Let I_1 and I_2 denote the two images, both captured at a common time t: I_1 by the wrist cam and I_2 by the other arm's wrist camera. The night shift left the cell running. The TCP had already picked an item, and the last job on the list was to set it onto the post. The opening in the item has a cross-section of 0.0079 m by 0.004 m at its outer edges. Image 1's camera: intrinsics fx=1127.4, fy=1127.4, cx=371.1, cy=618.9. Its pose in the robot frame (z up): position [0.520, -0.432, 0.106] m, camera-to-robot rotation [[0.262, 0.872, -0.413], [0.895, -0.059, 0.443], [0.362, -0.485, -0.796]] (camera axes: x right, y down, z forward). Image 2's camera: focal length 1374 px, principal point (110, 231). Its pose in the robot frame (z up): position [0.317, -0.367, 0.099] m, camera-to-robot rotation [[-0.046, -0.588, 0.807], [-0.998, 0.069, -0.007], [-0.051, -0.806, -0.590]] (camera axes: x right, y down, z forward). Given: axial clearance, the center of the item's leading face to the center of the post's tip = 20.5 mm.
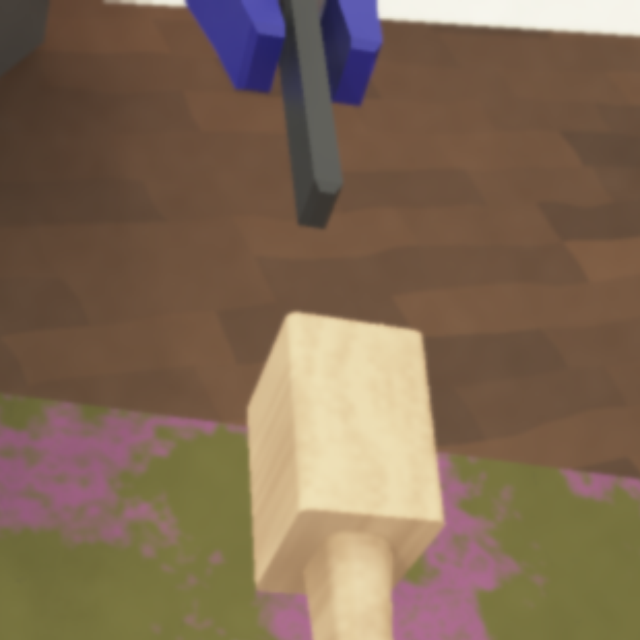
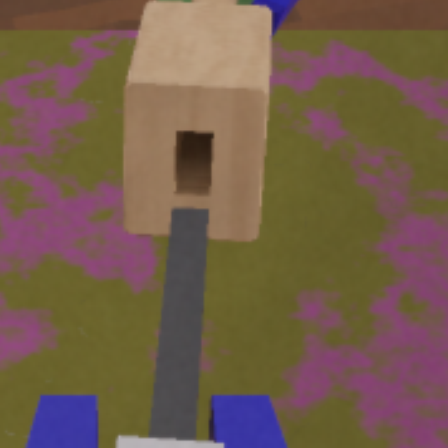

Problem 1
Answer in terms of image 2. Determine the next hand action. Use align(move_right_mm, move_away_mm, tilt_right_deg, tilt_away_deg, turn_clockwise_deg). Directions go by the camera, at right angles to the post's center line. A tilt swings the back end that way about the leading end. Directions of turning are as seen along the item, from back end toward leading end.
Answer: align(0.2, -4.0, -1, -3, 0)
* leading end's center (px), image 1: (331, 372)
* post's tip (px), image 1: (320, 210)
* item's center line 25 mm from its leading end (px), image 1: (347, 571)
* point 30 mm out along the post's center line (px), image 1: (348, 420)
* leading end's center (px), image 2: (193, 163)
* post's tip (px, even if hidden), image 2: (189, 235)
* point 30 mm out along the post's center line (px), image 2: (200, 91)
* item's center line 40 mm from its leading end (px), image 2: (211, 26)
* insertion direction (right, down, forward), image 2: [-0.09, 0.54, -0.84]
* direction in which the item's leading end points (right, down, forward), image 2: [-0.11, 0.50, -0.86]
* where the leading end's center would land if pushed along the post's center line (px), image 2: (184, 270)
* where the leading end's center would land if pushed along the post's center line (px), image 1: (313, 235)
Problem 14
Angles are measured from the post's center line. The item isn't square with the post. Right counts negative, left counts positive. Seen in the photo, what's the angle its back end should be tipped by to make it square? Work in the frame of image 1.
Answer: -2°
